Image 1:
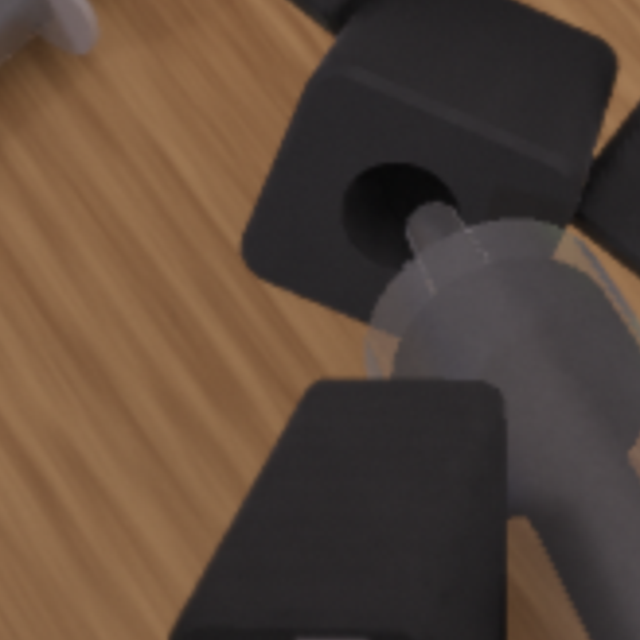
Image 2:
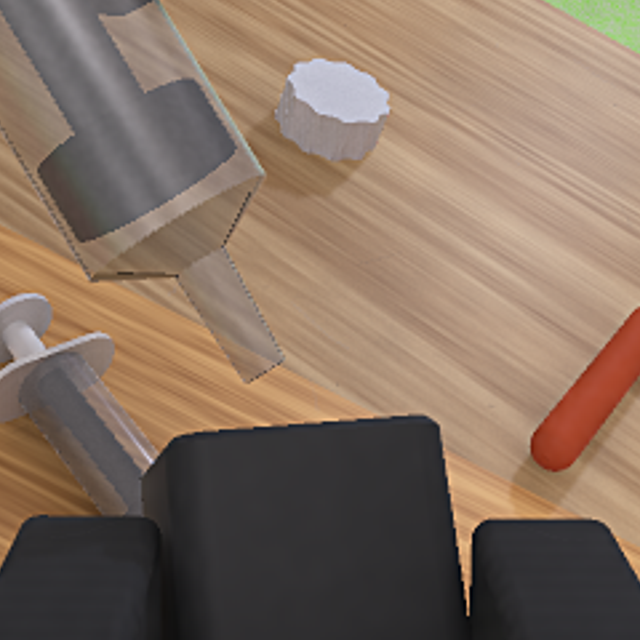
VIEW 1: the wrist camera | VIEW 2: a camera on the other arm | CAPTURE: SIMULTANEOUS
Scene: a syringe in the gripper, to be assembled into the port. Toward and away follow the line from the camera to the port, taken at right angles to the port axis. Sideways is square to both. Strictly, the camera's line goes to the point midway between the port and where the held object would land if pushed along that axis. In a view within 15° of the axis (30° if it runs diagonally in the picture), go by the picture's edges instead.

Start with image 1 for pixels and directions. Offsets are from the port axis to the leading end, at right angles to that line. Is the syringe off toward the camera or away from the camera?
toward the camera

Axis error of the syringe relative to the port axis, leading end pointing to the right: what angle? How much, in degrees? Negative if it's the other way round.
-27

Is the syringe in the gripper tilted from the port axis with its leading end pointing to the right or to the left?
Left
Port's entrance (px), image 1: (400, 216)
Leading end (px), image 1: (431, 225)
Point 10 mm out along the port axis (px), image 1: (365, 288)
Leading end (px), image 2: (265, 371)
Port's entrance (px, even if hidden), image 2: (291, 443)
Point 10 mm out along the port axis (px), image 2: (277, 316)
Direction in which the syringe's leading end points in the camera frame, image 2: [0.52, 0.85, -0.09]
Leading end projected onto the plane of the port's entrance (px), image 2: (272, 437)
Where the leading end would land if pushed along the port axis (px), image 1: (446, 192)
